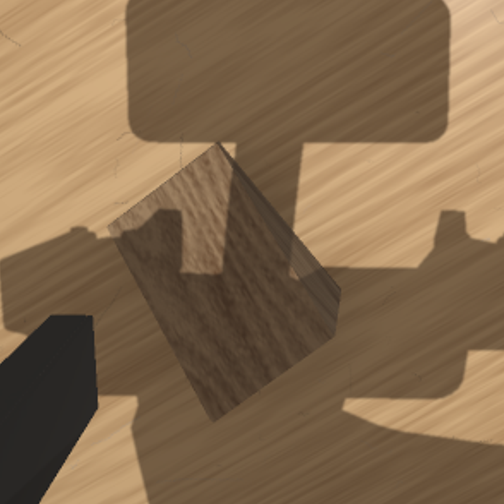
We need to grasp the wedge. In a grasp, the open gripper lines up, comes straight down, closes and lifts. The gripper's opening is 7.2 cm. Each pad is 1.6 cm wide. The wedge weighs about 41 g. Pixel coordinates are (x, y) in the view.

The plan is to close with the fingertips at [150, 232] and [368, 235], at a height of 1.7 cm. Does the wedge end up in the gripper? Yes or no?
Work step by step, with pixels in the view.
Way in: clear.
The fingers overlap it by 0.8 cm from their tips.
They meet a corner or a slope.
That's too steep for friction to hold.
Answer: No
